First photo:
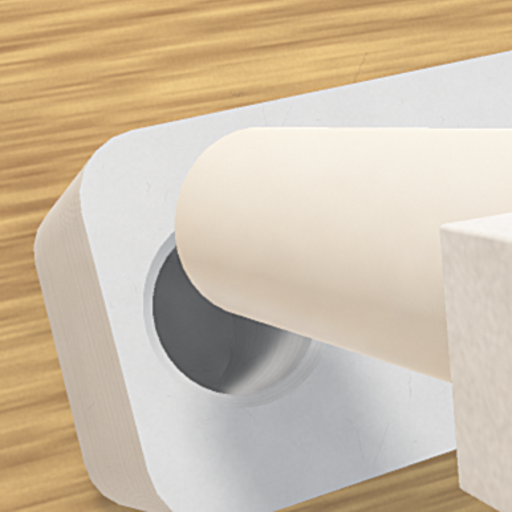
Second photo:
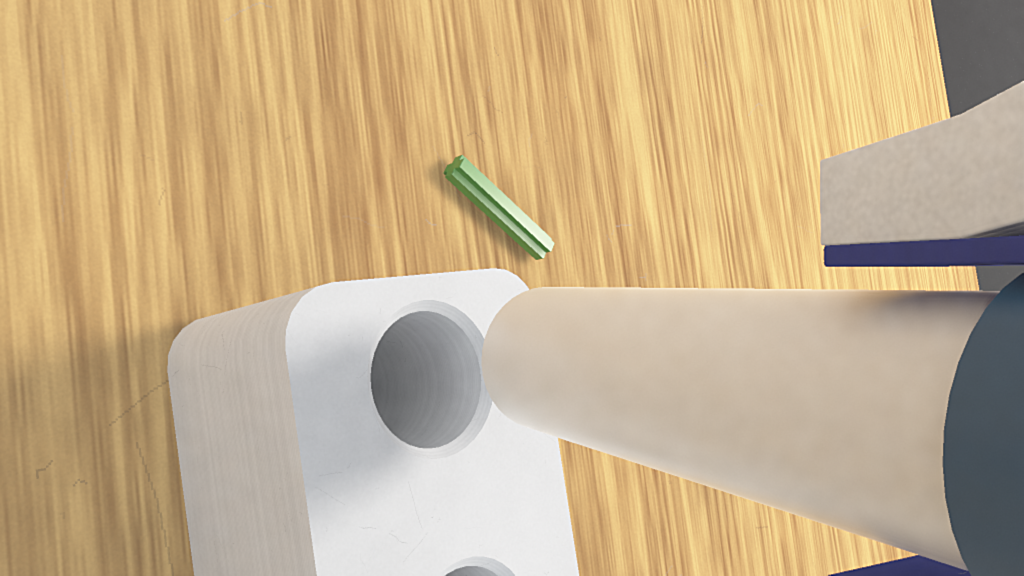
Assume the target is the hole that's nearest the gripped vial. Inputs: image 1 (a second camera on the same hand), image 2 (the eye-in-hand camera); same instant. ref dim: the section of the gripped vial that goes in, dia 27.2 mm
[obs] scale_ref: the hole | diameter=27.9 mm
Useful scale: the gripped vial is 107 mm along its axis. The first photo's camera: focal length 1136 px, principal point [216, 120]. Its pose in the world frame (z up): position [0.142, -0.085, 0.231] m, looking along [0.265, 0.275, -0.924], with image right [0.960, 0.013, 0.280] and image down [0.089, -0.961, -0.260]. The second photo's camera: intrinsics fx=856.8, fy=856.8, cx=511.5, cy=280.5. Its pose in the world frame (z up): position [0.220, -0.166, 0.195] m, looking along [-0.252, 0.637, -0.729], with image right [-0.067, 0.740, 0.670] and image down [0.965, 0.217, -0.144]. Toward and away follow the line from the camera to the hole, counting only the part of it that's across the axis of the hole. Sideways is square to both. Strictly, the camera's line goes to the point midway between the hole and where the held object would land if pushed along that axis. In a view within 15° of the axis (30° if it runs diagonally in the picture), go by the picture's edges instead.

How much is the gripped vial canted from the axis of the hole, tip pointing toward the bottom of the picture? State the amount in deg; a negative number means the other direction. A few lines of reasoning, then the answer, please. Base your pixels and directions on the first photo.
Tip at [256, 220]
30 mm back along its center line: [375, 240]
If it were straight, that would be at [334, 176]
The difference has a component of 74.9 px toward the bottom of the picture
At about 8.34 px/mm, that's 74.9 / 8.34 = 9.0 mm
Its back end leans asin(9.0 / 30) = 17° that way, so its tip points toward the top of the picture
Final answer: -17

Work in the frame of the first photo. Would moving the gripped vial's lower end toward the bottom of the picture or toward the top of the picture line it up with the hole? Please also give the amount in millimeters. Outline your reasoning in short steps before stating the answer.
Tip at [256, 220], hole at [239, 305]
Gap along the axis ≈ 21.3 mm
Pushed straight in, it lands at [215, 244]
Its miss has a component of 65.5 px toward the top of the picture
Scale that way ≈ 6.25 px/mm
Offset = 65.5 / 6.25 = 10.5 mm
Final answer: 10.5 mm down

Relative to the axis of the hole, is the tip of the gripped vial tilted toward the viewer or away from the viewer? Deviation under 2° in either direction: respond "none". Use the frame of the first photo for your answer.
toward
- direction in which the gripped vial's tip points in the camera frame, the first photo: [-0.45, 0.00, 0.89]
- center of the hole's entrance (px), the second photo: [434, 378]
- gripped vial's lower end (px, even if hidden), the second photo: [543, 357]
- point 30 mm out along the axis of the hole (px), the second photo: [537, 367]
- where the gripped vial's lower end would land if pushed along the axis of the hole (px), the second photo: [473, 365]

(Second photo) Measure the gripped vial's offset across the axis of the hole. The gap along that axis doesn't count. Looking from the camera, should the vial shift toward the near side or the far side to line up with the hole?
Near side

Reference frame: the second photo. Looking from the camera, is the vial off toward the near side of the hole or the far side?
Far side
